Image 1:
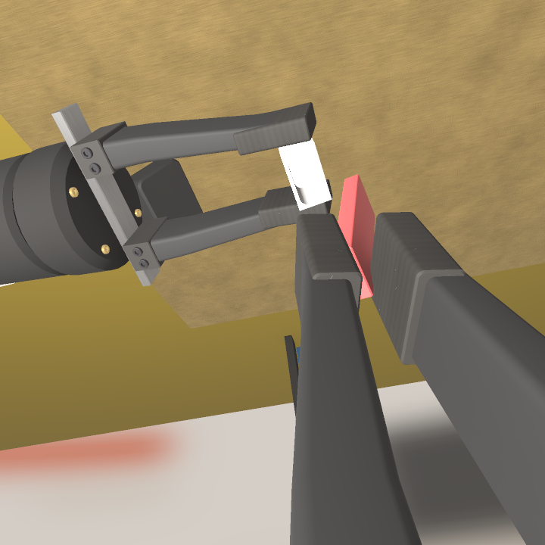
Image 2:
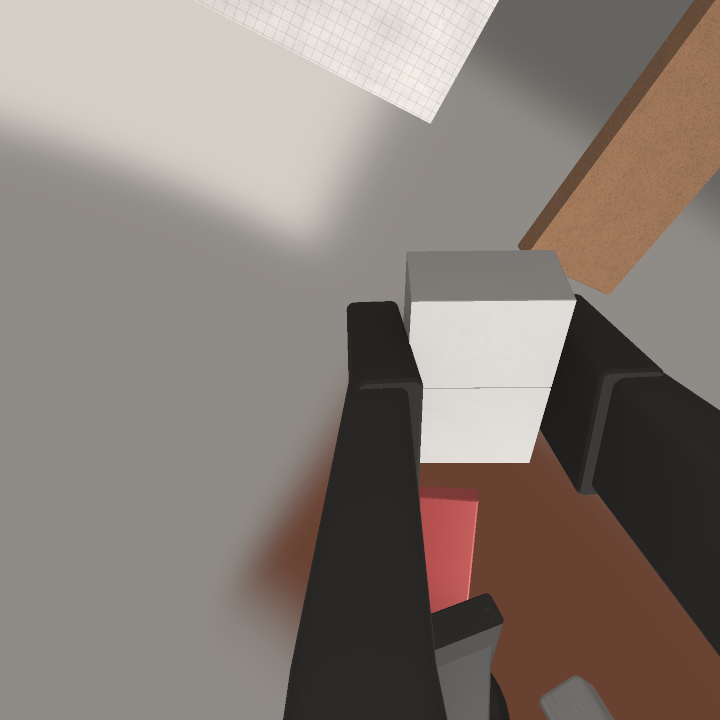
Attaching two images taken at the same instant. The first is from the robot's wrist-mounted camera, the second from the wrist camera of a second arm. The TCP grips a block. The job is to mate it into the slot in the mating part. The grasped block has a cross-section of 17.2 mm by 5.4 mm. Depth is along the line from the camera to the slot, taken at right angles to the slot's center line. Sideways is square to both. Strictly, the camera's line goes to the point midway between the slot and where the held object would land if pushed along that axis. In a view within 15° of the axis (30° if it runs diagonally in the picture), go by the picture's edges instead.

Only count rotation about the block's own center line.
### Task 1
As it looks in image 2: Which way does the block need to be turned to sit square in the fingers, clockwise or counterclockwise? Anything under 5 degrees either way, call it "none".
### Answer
Counterclockwise
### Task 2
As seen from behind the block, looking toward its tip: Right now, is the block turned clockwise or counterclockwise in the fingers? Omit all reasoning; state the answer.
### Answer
Counterclockwise
